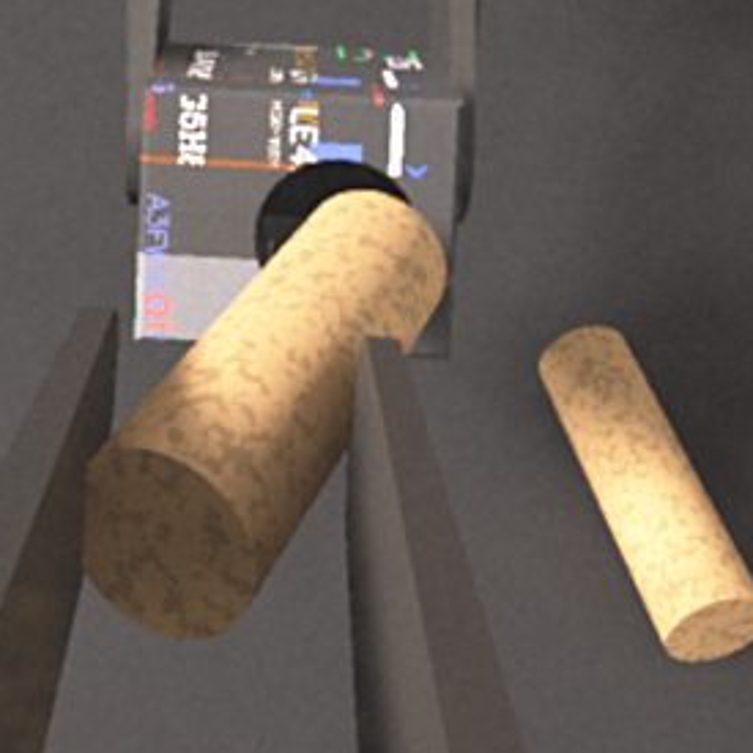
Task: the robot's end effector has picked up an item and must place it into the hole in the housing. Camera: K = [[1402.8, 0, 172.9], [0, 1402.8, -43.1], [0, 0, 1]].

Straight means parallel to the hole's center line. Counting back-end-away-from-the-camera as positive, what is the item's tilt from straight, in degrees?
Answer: 5 degrees
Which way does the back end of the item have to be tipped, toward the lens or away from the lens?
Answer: Toward the lens
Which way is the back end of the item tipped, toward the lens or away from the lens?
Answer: Away from the lens
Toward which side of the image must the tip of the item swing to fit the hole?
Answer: Left
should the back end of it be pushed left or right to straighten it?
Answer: right
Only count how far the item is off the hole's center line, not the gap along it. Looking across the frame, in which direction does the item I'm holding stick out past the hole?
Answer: To the right.
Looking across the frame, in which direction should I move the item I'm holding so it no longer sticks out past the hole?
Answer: To the left.
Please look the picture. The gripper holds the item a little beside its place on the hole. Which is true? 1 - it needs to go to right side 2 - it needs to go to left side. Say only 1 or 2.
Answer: 2
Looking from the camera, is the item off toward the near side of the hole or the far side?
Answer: Near side
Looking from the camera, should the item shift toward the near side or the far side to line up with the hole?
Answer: Far side
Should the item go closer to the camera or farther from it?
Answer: Farther
